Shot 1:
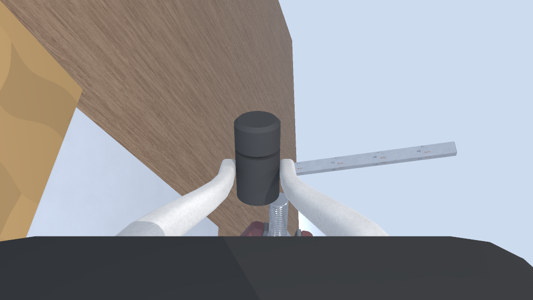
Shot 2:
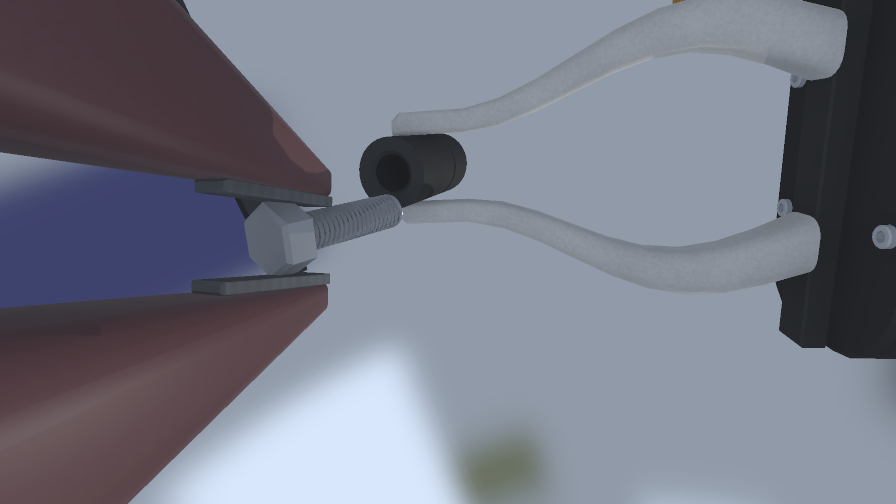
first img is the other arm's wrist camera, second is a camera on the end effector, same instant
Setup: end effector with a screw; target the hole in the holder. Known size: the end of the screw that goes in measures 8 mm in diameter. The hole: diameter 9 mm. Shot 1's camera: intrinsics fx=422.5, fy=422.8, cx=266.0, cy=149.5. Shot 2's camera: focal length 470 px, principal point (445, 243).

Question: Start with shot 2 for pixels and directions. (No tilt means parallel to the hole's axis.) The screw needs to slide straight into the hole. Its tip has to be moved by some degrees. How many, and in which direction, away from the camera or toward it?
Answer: 13 degrees, away from the camera.
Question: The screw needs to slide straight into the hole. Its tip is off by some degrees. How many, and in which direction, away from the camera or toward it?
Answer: 13 degrees, toward the camera.
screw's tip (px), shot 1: (278, 199)
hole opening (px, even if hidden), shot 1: (258, 193)
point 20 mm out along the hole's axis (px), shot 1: (258, 231)
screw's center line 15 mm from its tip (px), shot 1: (278, 221)
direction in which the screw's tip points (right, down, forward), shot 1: [0.00, -0.73, -0.68]
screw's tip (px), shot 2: (390, 210)
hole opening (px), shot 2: (390, 173)
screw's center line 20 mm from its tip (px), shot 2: (324, 227)
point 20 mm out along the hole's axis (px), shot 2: (344, 183)
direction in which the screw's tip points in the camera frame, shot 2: [0.57, -0.22, 0.79]
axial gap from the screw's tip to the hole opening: 3 mm
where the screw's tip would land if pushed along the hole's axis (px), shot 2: (395, 208)
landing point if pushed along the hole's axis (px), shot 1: (278, 193)
